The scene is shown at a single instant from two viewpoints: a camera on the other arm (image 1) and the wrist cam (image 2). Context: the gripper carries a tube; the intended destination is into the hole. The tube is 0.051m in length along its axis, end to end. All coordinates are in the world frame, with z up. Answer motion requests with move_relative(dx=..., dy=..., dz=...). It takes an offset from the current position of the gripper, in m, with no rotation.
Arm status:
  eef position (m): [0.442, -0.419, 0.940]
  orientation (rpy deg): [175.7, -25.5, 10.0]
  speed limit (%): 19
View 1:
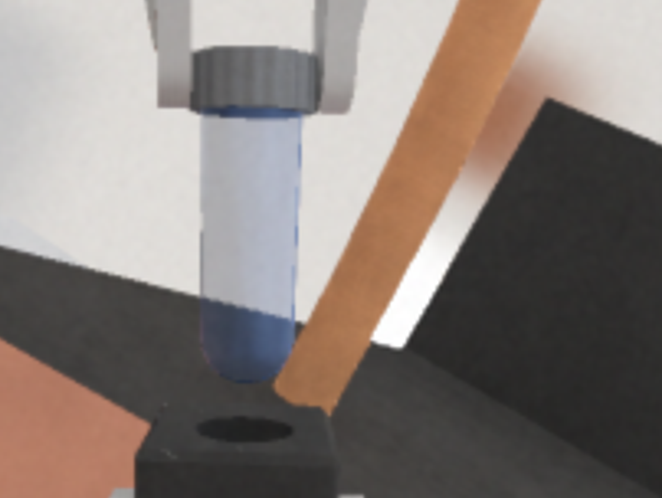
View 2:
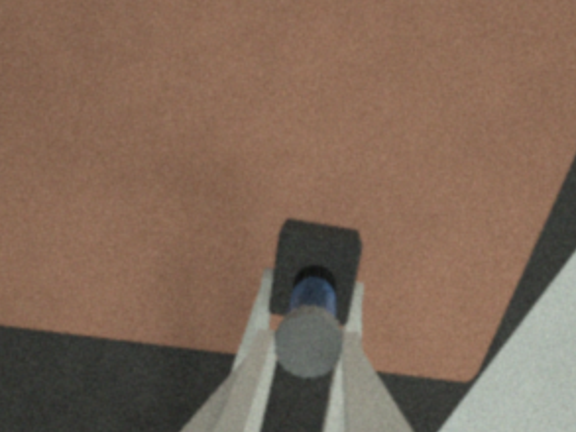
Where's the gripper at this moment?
[0.442, -0.419, 0.940]

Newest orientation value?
[175.7, -25.5, 10.0]
